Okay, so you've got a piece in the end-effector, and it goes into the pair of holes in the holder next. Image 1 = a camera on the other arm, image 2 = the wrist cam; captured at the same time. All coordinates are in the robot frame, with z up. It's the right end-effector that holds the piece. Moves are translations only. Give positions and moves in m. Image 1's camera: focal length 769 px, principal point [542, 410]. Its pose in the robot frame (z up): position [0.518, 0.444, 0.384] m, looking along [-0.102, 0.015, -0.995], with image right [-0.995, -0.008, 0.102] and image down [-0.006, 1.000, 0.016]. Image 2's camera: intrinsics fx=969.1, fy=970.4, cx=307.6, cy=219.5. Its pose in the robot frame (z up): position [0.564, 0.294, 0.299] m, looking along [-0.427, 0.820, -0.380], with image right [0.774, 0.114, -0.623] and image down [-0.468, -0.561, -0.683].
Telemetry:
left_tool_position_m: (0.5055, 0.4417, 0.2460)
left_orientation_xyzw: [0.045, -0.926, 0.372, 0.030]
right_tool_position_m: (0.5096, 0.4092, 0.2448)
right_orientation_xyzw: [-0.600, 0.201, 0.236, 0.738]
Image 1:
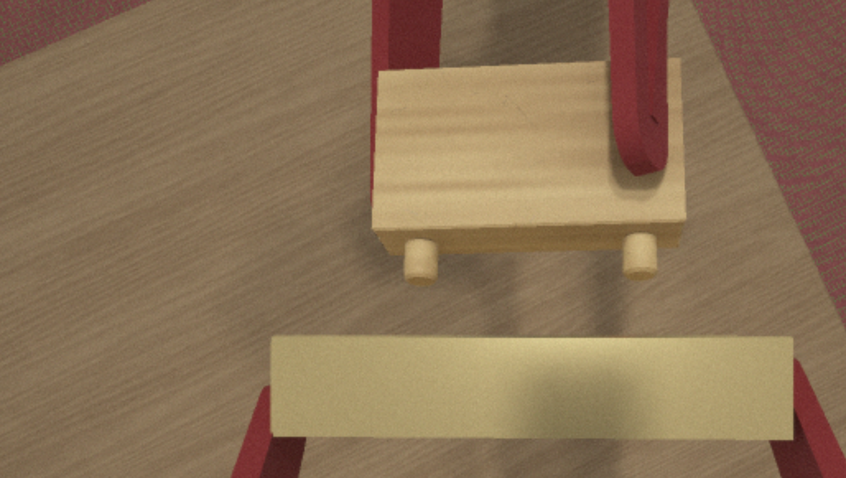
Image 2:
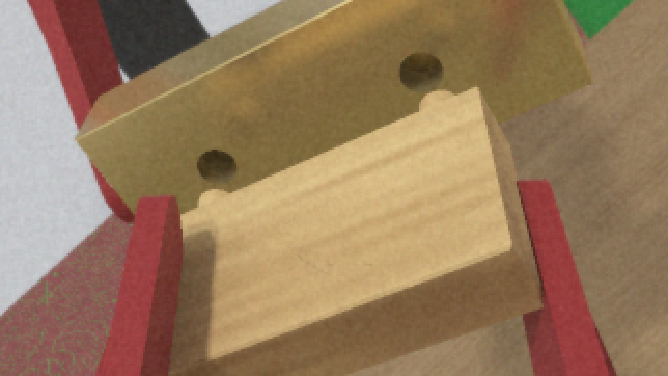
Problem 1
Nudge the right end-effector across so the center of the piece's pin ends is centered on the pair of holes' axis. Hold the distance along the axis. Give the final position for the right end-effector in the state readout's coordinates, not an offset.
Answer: (0.5071, 0.4092, 0.2456)
